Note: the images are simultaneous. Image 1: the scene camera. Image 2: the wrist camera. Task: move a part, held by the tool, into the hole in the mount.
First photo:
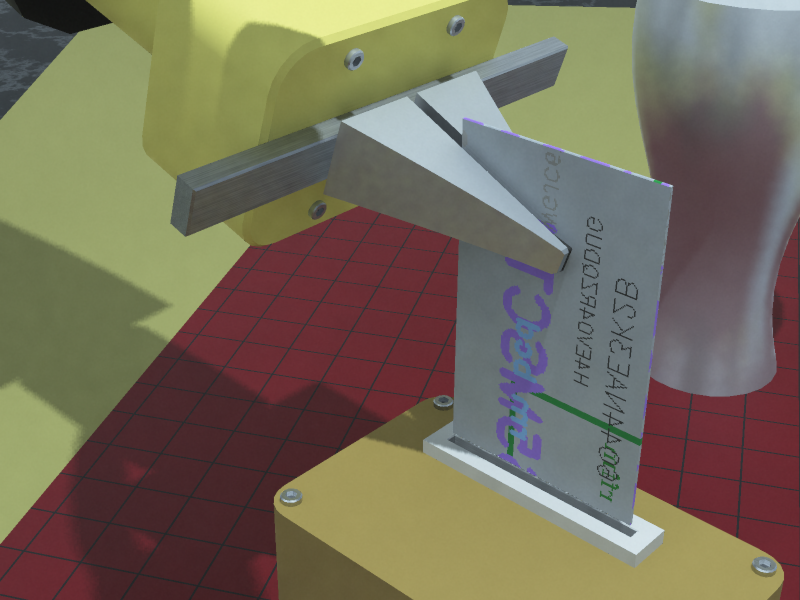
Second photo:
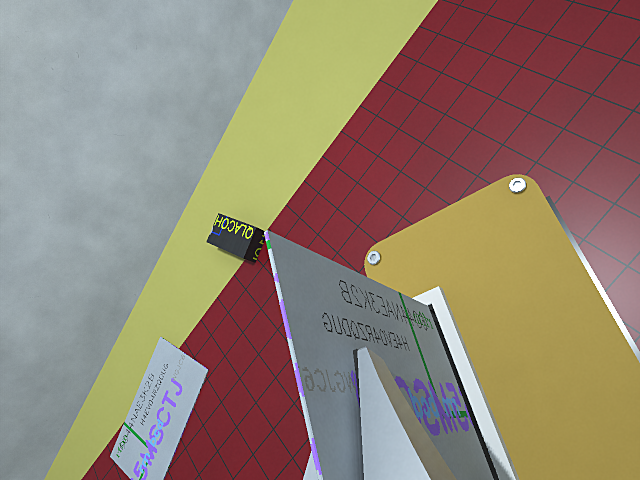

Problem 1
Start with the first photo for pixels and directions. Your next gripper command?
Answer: It's lined up and straight, so guide it straight in.
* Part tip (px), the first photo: (537, 476)
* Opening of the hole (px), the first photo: (537, 482)
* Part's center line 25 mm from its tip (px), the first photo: (544, 391)
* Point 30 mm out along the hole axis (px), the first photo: (545, 380)
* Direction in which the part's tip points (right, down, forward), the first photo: [-0.01, 0.87, 0.49]
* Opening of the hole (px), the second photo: (458, 386)
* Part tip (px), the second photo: (457, 386)
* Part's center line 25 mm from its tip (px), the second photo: (428, 383)
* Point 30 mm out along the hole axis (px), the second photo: (423, 383)
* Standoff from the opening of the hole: 2.0 mm
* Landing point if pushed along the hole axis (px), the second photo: (459, 386)
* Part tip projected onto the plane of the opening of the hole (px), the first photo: (537, 483)
